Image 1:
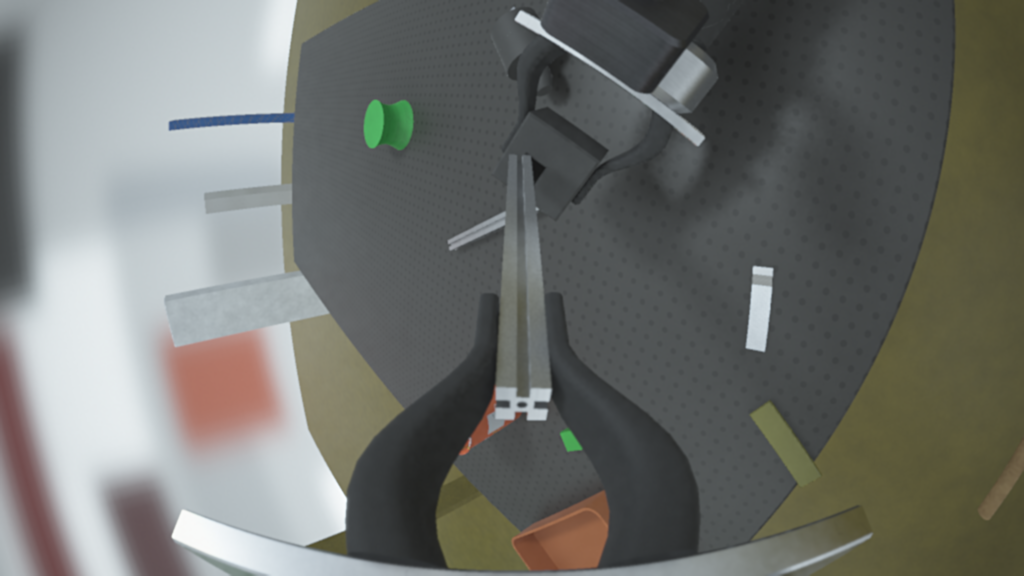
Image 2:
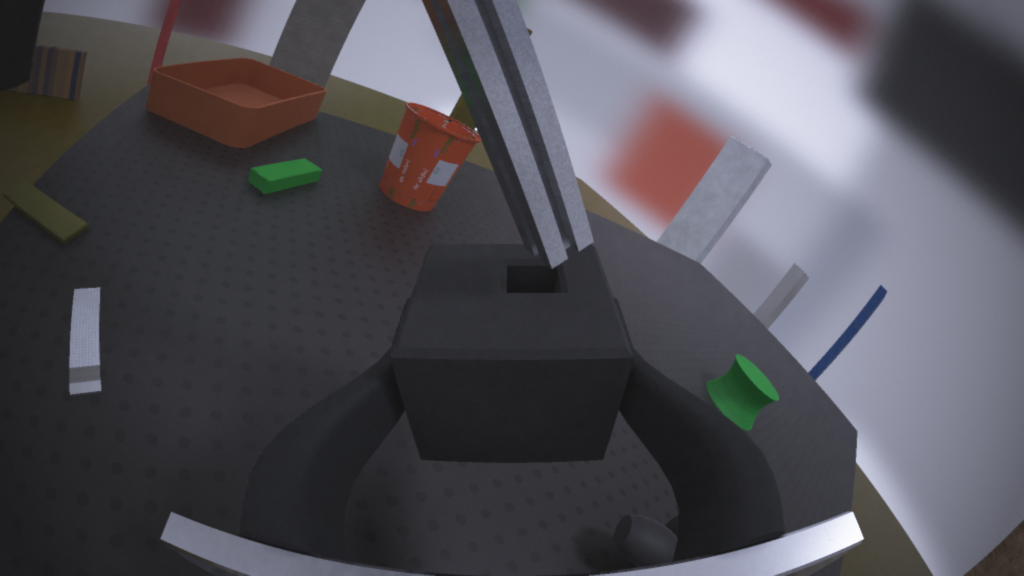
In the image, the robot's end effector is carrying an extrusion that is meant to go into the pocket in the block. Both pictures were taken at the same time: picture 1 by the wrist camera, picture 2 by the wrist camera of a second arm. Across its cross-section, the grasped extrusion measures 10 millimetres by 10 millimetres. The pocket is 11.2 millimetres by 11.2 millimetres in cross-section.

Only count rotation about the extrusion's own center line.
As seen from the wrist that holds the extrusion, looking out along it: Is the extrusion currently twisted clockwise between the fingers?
yes
